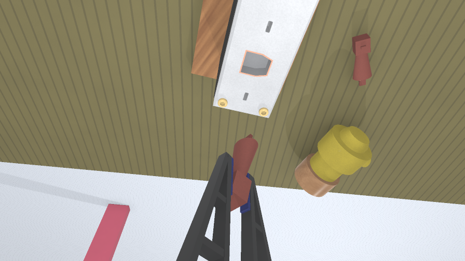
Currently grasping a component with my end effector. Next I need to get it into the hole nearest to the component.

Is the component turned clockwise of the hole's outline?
Yes.

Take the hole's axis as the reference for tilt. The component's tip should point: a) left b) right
a

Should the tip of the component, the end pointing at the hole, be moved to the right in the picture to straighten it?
No

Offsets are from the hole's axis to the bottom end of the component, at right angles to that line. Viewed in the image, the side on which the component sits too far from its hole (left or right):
Right

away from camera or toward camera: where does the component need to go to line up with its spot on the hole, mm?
toward camera, 7.5 mm

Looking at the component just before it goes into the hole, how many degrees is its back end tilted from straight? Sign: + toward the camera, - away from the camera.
+3°

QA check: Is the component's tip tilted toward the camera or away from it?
The tip is tilted 3° away from the camera.

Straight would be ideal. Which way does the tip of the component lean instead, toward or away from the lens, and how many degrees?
Away from the lens, 3°
